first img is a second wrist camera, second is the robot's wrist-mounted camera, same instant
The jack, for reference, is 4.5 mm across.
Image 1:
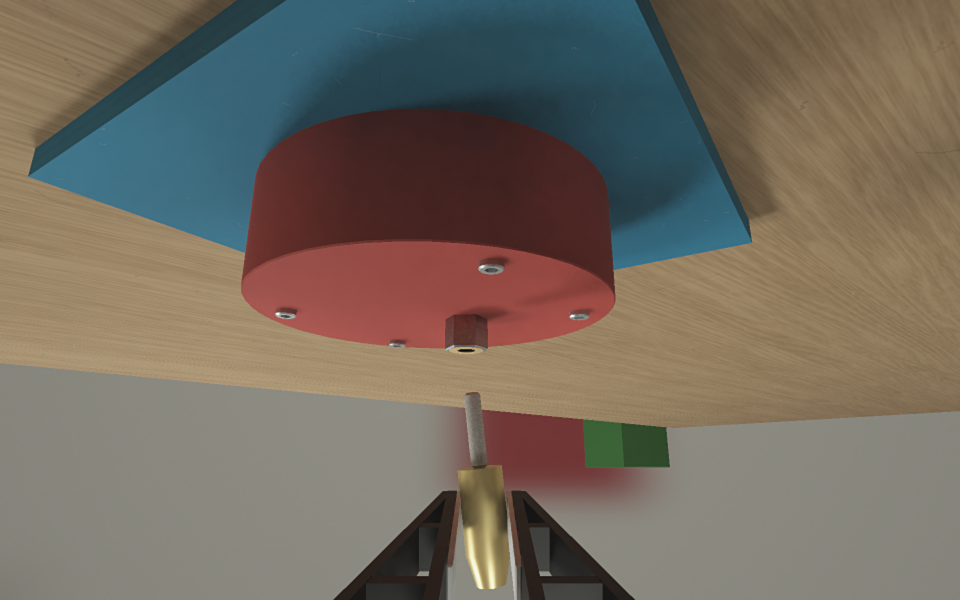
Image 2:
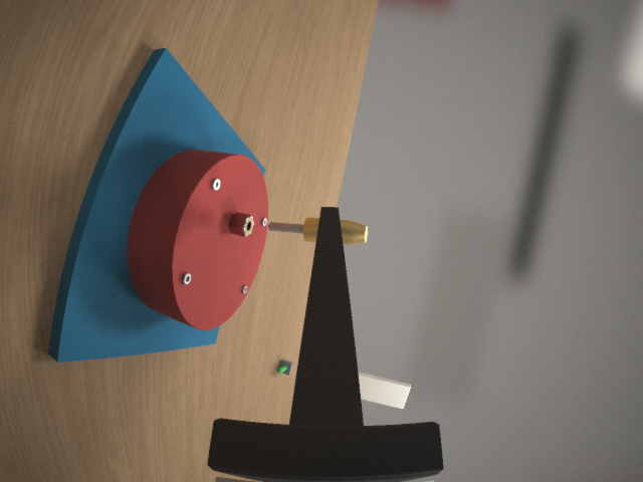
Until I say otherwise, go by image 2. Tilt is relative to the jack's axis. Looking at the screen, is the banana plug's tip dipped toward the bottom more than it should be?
Yes

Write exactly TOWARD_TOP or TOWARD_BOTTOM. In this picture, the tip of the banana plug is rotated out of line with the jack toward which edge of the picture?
TOWARD_BOTTOM

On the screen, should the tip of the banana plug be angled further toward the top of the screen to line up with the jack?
Yes

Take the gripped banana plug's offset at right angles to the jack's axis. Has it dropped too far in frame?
No

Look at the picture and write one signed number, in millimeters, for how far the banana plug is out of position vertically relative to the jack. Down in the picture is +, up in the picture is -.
-2.0 mm

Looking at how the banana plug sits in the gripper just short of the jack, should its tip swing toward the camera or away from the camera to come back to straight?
Its tip should swing 2° toward the camera.

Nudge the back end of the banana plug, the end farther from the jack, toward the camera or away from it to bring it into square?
Away from it

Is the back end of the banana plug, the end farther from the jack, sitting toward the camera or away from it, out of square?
Toward the camera
